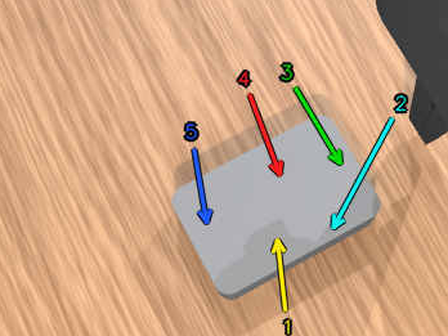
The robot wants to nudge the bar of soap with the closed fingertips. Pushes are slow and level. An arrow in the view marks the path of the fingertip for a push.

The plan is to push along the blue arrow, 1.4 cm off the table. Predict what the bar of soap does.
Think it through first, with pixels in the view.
The push goes from [194, 149] to [206, 222].
In the view, it goes mostly down.
The center of mass is at [275, 207].
The push's line passes left of the center of mass.
Pushing down, left of the center of mass, turns it counterclockwise.
Answer: It slides, and turns counterclockwise by about 25° (seen from above).
